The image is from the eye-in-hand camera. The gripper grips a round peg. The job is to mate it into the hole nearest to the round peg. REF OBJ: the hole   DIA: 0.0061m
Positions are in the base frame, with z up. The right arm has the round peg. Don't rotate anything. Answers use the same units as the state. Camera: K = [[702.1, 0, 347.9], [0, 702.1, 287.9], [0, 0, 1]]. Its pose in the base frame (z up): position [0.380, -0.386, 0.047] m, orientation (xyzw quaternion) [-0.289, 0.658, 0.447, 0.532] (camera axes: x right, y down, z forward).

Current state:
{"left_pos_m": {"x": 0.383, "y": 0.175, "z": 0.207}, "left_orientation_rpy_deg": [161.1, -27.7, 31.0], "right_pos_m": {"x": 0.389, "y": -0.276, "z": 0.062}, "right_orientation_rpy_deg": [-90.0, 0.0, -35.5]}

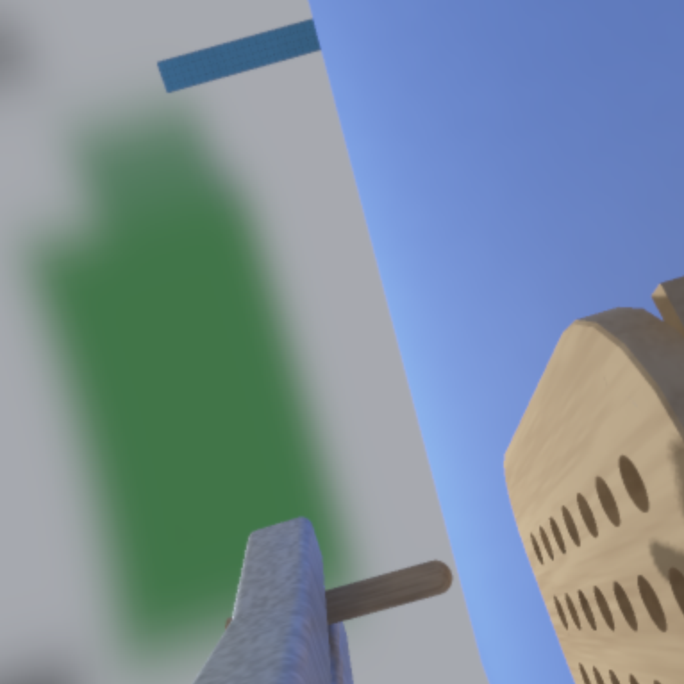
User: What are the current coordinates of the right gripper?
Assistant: {"x": 0.389, "y": -0.276, "z": 0.062}

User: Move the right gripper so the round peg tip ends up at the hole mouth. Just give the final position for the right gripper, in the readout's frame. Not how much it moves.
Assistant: {"x": 0.391, "y": -0.277, "z": 0.042}

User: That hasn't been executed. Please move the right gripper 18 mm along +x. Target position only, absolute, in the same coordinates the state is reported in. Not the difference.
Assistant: {"x": 0.407, "y": -0.276, "z": 0.062}
